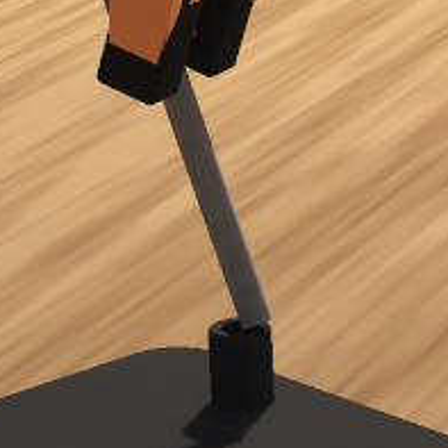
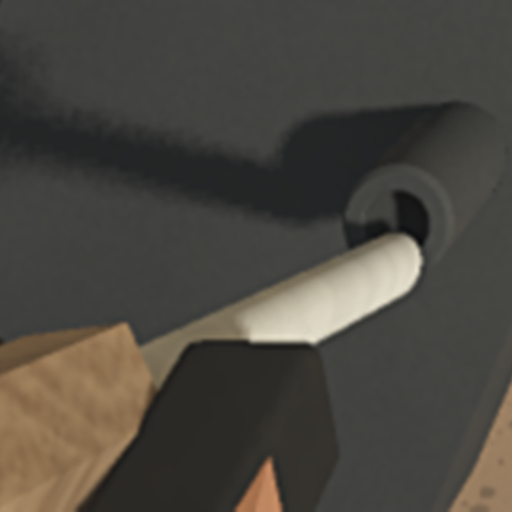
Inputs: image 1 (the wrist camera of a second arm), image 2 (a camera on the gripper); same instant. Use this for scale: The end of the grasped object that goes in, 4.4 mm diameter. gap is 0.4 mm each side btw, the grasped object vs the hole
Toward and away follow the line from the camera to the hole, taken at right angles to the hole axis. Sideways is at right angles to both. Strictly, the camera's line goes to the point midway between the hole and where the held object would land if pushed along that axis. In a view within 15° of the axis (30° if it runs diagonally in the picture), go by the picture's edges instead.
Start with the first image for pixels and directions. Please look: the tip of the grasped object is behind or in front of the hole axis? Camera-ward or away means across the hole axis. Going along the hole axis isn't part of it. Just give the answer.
in front
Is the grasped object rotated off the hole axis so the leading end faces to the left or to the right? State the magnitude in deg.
16° right
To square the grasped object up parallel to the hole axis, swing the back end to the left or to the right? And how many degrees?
16° right
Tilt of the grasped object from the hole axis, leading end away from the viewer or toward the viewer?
toward
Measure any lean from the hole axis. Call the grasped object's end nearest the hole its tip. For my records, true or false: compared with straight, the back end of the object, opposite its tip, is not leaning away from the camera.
False
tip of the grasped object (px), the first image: (257, 322)
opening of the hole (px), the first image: (239, 326)
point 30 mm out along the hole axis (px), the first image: (228, 111)
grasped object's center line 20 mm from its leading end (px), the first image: (208, 182)
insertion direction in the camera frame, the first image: [0.05, 0.96, 0.28]
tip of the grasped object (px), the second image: (391, 266)
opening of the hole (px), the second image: (395, 224)
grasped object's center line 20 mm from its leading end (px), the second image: (257, 333)
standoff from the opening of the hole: 0.9 mm
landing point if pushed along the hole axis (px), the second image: (396, 259)
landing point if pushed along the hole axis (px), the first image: (257, 328)
